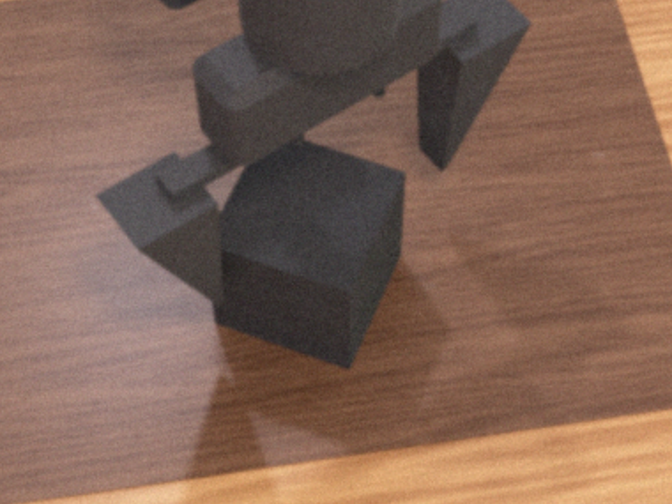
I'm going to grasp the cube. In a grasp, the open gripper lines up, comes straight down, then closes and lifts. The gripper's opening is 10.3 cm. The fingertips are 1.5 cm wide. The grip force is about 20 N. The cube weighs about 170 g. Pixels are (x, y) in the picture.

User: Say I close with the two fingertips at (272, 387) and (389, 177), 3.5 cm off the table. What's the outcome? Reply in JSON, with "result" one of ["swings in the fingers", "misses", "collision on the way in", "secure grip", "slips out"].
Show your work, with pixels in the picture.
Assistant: Way in: clear.
The fingers overlap it by 2.2 cm from their tips.
Width at the pads: 5.7 cm
Once gripped, the pads press on it head-on.
Weight: about 170 g
Center of mass: (307, 249), 1.6 cm horizontally from the middle of where it's gripped
The pads can hold that.
Answer: {"result": "secure grip"}
